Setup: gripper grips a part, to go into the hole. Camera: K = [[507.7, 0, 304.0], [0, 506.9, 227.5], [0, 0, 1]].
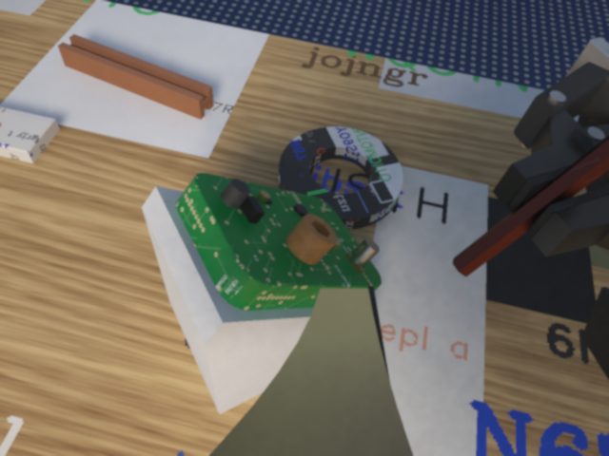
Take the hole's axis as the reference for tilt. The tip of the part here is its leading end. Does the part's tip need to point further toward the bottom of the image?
Yes
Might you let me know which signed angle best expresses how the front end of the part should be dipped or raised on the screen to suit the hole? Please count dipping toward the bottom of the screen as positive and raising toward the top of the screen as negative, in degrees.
+3.5°
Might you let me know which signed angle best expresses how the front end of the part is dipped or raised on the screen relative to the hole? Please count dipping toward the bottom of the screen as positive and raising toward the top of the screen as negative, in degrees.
-3.5°
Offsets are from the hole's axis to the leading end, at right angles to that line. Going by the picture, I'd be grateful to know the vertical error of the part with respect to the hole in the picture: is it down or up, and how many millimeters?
Down, 33.9 mm
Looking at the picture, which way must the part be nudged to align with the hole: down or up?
Up
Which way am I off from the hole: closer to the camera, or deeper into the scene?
Deeper into the scene.
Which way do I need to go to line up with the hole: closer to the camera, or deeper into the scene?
Closer to the camera.
